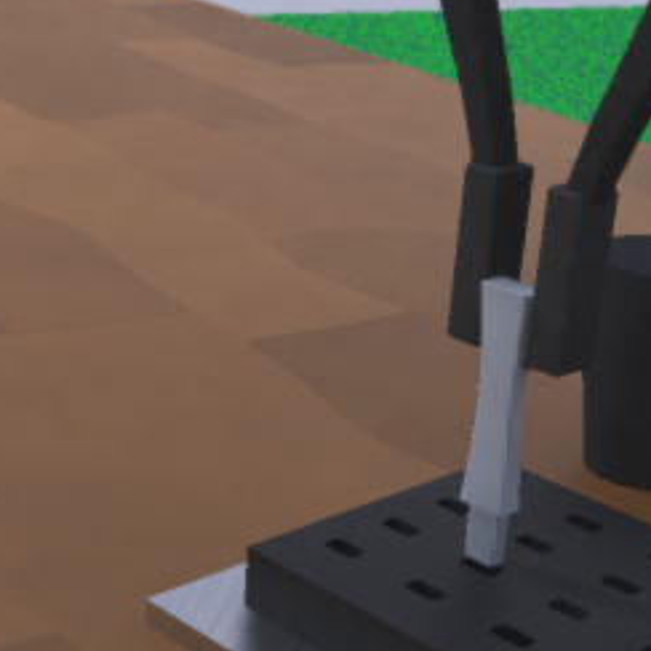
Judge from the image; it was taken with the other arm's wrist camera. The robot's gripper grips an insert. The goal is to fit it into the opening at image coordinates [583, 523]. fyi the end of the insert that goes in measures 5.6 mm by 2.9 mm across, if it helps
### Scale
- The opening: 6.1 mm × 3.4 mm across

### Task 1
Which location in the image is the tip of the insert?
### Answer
(483, 558)
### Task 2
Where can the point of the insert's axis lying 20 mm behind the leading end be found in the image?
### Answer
(497, 434)
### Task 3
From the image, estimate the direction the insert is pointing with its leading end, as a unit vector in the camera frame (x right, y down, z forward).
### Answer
[-0.06, 0.91, 0.42]
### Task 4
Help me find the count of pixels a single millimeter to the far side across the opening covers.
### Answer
2.6
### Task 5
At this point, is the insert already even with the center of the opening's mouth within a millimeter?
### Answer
yes
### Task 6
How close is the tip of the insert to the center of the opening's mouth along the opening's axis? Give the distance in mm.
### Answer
0.2 mm
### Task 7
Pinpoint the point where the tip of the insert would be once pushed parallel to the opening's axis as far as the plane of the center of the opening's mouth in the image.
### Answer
(483, 559)
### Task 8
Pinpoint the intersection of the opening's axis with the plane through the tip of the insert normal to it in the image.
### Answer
(583, 522)
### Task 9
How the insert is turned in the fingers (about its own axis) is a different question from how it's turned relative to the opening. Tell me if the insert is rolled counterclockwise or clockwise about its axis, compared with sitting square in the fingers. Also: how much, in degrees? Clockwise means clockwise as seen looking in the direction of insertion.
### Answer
Unclear from this view: probably between 9° clockwise and 25° counterclockwise. A closer look or another angle would help.
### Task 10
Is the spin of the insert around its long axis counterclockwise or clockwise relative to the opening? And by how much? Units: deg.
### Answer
Hard to tell from this view: somewhere between 7° clockwise and 26° counterclockwise. I'd look again from closer, or from another side.
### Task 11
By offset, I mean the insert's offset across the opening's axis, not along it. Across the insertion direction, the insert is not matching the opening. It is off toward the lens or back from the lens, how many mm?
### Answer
Toward the lens, 17.9 mm.
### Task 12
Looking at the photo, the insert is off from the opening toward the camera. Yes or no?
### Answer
Yes
